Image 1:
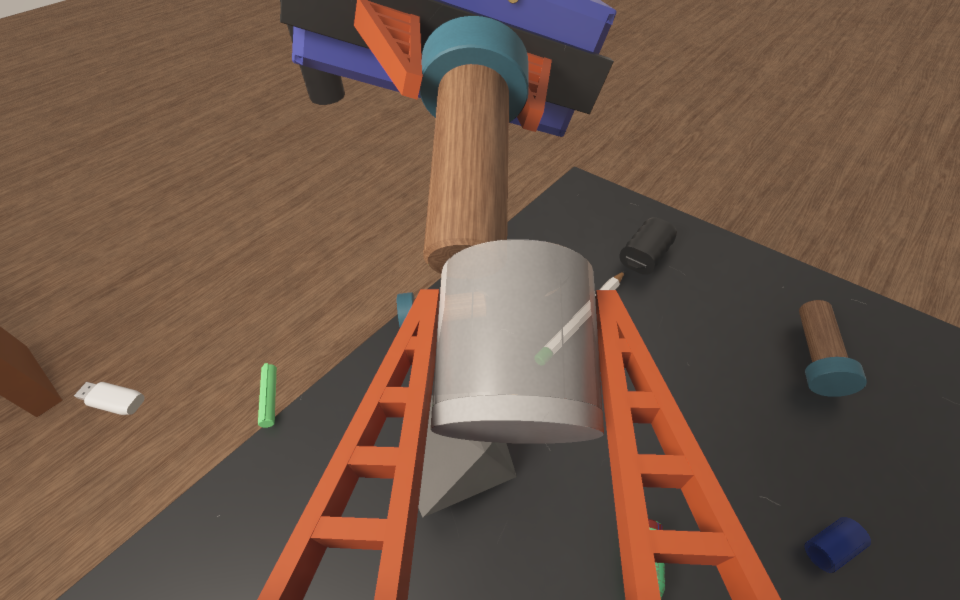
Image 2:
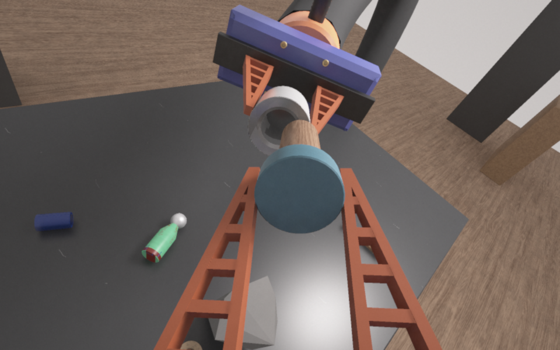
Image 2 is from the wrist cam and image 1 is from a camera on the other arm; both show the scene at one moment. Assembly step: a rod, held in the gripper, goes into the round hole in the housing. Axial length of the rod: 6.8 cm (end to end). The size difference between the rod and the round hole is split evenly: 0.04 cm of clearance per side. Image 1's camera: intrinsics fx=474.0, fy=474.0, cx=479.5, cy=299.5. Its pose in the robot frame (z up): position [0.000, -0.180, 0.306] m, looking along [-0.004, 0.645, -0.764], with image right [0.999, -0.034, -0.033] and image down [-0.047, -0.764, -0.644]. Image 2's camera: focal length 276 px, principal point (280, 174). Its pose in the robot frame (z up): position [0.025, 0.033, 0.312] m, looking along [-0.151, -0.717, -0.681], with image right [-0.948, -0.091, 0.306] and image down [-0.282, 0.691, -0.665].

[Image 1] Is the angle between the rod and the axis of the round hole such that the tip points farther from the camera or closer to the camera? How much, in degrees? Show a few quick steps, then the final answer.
Tip at (464, 263)
50 mm back along its center line: (472, 109)
If it were straight, that would be at (472, 109)
The difference has a component of 0.0 px farther from the camera
At about 2.62 px/mm, that's 0.0 / 2.62 = 0.0 mm
Its back end leans asin(0.0 / 50) = 0° that way
Final answer: 0°
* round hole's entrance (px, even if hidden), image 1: (516, 276)
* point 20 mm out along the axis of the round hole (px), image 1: (517, 207)
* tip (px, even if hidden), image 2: (299, 137)
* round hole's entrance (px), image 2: (278, 128)
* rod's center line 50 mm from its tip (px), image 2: (299, 175)
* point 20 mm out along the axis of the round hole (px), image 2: (276, 140)
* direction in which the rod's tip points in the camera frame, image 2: [0.07, -0.44, 0.89]
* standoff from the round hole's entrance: 3.1 mm
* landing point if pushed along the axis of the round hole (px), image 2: (299, 135)
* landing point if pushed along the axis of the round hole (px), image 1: (464, 274)
